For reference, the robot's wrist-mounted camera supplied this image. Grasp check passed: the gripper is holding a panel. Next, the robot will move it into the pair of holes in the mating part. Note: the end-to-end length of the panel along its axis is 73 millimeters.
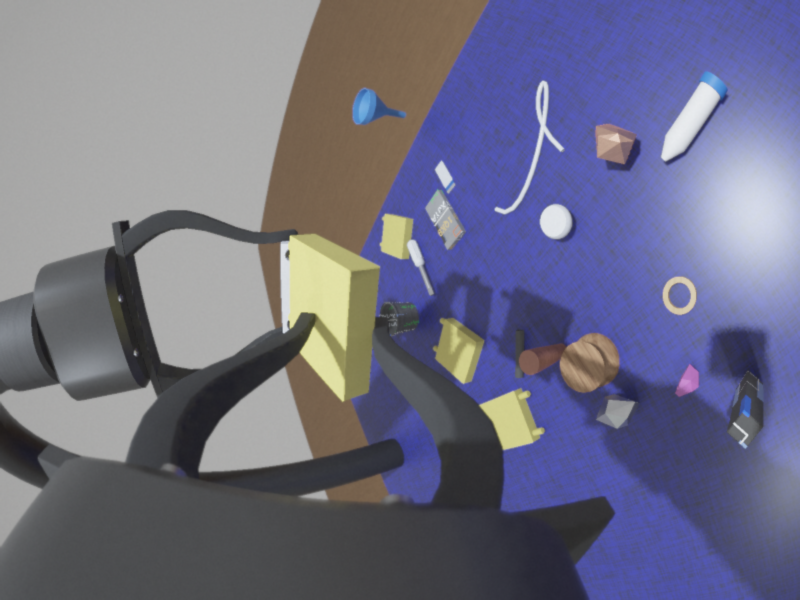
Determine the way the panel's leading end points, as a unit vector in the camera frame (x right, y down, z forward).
[-0.62, -0.36, 0.70]

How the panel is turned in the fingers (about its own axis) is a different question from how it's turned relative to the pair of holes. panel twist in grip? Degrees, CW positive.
+1.7°

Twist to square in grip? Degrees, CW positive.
-1.7°

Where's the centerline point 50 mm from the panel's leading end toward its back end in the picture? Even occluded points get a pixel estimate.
(333, 316)

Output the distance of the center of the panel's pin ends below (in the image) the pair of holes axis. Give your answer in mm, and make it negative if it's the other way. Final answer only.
-7.3

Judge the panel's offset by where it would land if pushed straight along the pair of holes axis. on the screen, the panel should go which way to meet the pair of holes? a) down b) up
a

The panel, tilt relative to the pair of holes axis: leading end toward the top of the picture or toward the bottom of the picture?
up

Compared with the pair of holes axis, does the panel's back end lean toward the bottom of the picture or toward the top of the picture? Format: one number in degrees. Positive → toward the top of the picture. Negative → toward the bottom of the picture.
-9.6

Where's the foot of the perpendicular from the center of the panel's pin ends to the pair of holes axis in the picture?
(292, 294)

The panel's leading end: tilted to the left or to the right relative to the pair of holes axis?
left

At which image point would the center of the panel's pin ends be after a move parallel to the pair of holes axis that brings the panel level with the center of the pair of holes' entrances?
(292, 278)

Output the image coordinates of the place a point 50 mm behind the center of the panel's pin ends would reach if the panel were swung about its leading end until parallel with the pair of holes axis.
(296, 304)

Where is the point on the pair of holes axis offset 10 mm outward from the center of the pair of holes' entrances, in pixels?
(292, 294)

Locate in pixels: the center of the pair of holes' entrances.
(292, 290)

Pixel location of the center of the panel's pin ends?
(292, 281)
